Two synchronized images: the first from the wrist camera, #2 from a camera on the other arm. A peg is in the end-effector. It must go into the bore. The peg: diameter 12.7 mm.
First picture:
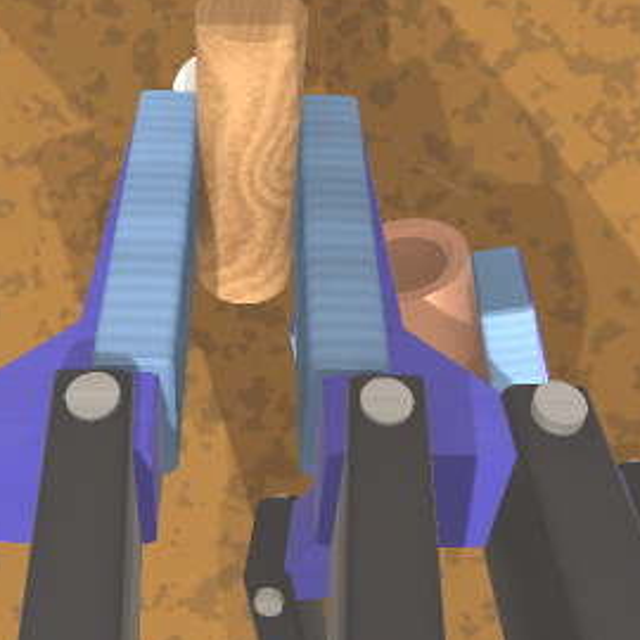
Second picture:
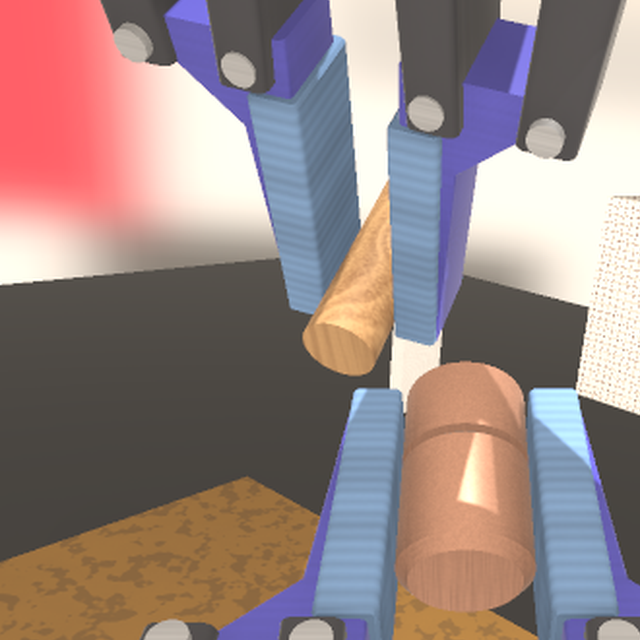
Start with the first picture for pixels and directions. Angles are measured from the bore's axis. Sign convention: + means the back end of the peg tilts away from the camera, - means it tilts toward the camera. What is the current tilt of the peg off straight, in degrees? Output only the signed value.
-12
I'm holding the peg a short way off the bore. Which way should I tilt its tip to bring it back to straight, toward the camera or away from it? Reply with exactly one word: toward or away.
toward
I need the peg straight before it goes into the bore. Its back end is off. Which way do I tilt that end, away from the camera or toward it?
Away from the camera.
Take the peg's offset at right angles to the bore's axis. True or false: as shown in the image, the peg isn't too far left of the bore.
False
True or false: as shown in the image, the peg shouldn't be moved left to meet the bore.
True
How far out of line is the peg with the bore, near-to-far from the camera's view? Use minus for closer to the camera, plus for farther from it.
-1.9 mm
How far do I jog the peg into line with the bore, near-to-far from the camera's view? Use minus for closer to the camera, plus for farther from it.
+1.9 mm
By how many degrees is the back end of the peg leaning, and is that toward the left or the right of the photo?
15°, toward the right.
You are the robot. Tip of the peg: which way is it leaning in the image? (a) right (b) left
b
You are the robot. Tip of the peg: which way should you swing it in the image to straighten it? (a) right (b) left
a
